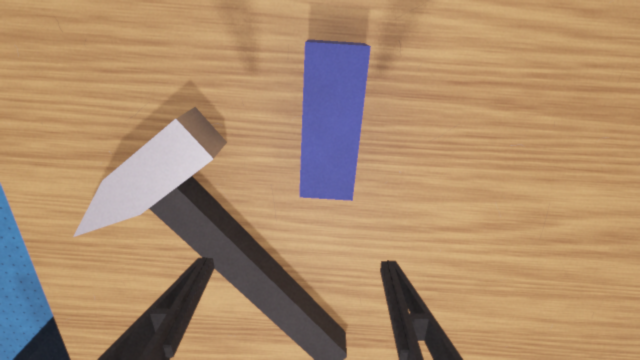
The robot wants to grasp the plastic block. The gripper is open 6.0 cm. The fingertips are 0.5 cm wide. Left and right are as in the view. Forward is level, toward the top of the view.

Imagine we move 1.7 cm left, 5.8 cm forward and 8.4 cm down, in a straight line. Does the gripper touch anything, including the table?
Yes

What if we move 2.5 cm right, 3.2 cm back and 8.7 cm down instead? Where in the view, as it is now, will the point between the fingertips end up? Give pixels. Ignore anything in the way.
[348, 214]

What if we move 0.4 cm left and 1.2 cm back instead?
[287, 288]

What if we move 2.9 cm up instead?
[288, 332]

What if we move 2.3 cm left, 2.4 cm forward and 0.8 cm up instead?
[218, 217]

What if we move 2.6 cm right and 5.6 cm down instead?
[356, 192]

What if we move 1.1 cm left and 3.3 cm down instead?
[278, 215]

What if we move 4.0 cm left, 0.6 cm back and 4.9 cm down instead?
[225, 208]
